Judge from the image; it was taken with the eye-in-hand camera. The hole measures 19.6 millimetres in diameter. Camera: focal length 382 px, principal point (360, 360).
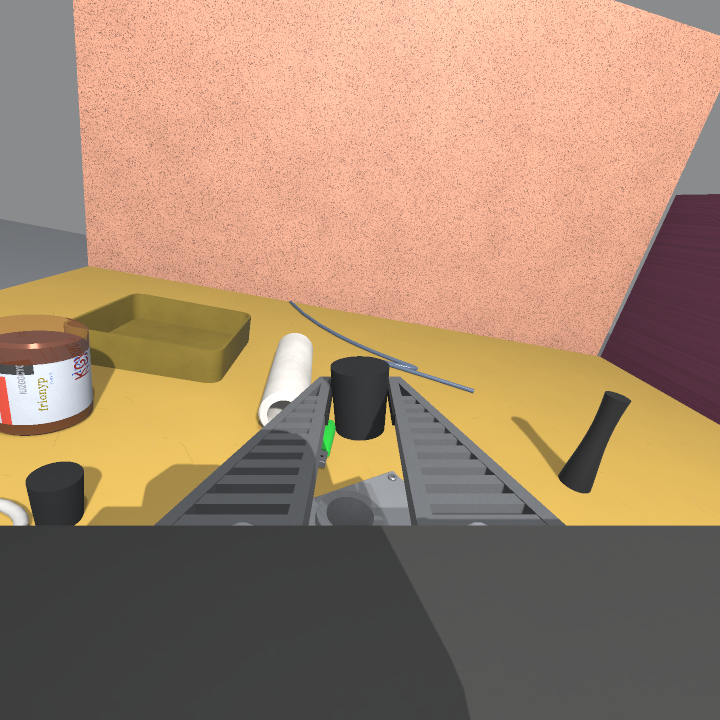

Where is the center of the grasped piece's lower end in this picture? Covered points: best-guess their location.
(359, 427)
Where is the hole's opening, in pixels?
(350, 514)
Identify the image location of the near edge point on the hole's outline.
(346, 532)
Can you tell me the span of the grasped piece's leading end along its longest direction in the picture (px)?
49
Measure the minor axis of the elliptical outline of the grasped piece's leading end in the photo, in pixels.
24
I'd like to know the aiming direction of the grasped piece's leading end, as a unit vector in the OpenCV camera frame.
[0.00, 0.94, 0.33]
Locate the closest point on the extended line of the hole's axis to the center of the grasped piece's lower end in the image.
(371, 430)
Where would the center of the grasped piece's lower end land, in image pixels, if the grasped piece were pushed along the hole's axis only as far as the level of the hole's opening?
(340, 511)
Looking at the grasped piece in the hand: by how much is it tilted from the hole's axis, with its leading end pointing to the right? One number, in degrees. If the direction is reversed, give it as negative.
12
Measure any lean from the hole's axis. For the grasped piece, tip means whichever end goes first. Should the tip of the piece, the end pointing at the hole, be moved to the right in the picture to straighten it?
No
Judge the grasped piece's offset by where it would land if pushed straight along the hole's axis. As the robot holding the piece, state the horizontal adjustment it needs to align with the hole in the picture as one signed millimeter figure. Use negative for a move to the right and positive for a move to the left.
-4.2 mm
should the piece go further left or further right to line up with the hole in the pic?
further right
